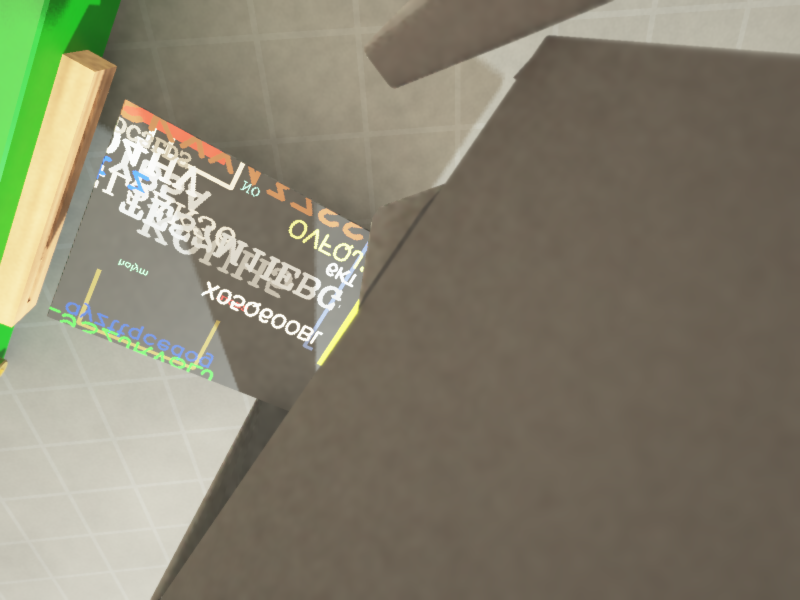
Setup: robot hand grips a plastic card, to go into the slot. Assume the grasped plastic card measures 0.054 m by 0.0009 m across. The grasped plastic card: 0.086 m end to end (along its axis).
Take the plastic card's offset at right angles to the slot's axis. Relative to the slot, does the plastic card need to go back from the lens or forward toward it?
Back from the lens, 6 mm.
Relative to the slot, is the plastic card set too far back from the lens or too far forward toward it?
Too far forward toward the lens, 6 mm.
